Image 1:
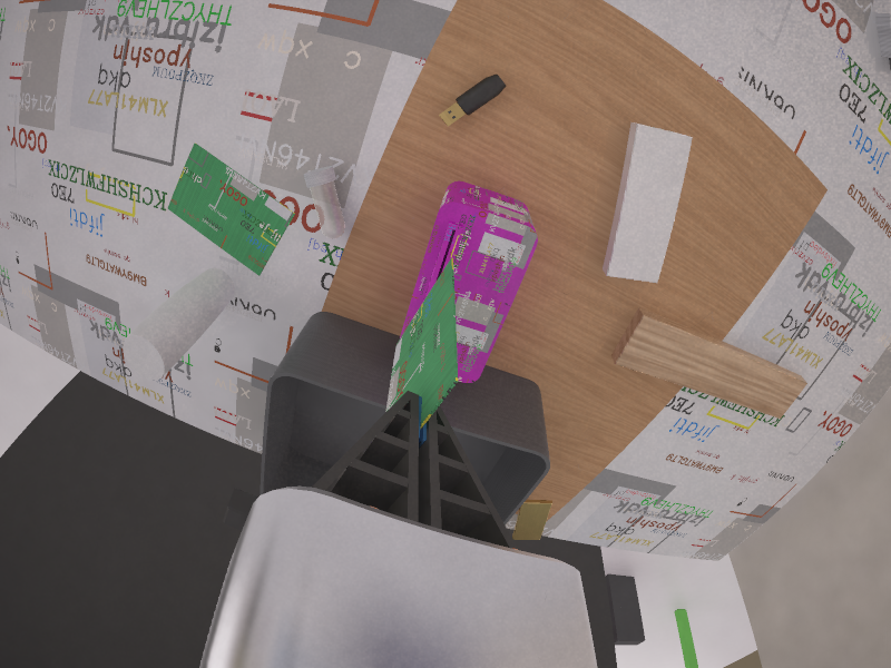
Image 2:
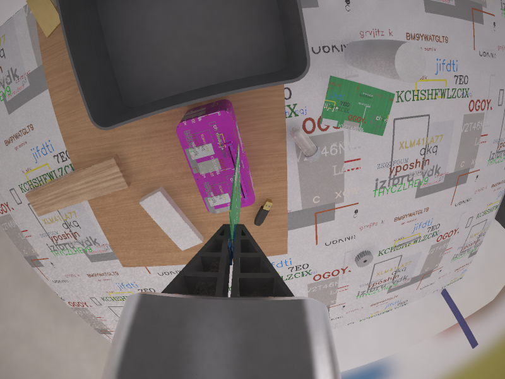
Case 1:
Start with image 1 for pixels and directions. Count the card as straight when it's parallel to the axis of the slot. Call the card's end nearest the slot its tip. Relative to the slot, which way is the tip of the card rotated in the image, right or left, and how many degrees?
Left, 5 degrees

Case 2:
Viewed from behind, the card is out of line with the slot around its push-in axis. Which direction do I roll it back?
Counterclockwise

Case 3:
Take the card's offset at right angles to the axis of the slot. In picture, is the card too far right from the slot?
No

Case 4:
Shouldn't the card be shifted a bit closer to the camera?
Yes
